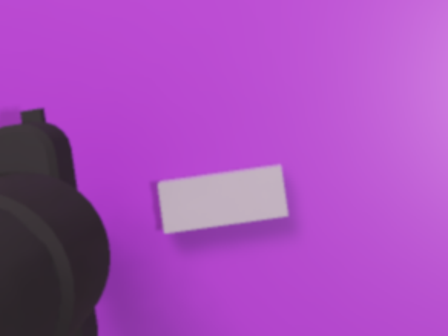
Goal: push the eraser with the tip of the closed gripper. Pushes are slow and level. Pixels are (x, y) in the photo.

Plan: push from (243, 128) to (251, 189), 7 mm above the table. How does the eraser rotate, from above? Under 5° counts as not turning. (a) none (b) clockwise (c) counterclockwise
b
